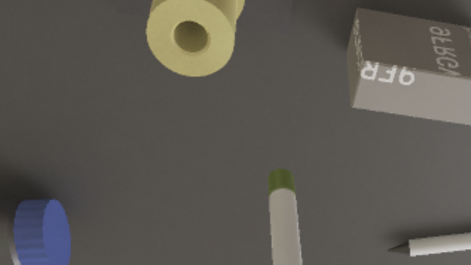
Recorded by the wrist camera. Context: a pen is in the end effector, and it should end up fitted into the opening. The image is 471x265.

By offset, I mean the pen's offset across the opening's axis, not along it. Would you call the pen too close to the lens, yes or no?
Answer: No
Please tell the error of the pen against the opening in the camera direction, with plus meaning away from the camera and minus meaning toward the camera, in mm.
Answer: +34 mm
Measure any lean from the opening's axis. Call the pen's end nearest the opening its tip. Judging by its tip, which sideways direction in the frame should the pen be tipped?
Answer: Right
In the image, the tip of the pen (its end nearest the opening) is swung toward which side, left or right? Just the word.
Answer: left
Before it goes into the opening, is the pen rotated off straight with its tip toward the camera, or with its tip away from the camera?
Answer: It's rotated with its tip away from the camera.
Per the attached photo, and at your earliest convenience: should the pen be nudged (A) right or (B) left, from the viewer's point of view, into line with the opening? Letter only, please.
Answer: B
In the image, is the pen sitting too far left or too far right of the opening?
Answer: Right
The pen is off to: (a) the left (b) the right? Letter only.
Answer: b
